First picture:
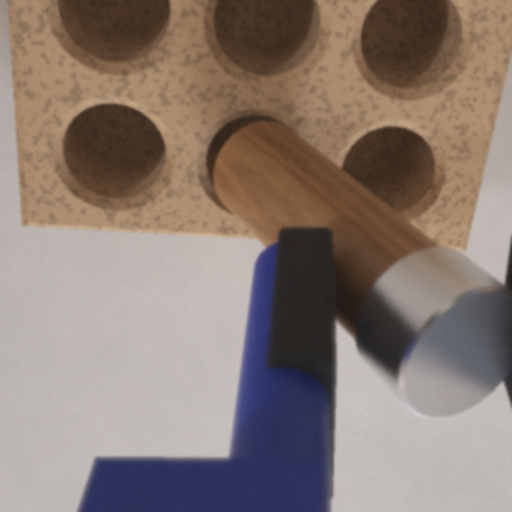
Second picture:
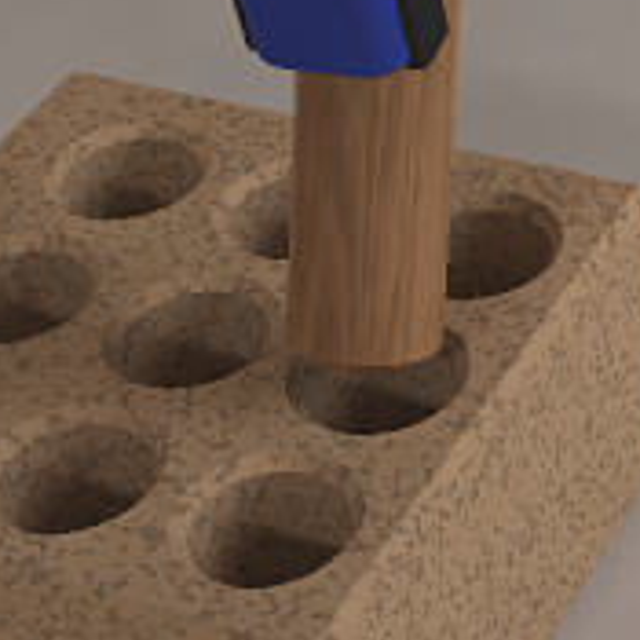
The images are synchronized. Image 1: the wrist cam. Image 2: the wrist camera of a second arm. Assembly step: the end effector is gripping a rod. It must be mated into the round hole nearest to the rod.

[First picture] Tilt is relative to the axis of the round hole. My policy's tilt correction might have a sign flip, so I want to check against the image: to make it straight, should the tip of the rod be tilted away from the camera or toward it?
The tip should be tilted away from the camera.

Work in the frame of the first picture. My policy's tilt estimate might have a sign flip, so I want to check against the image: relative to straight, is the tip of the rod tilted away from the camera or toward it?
The tip is tilted toward the camera.

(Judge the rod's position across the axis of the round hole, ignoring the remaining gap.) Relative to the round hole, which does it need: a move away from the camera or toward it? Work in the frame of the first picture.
away

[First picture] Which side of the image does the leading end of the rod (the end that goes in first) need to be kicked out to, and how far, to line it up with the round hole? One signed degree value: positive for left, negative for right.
-22°

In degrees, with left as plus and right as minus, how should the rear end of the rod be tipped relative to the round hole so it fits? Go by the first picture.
+22°
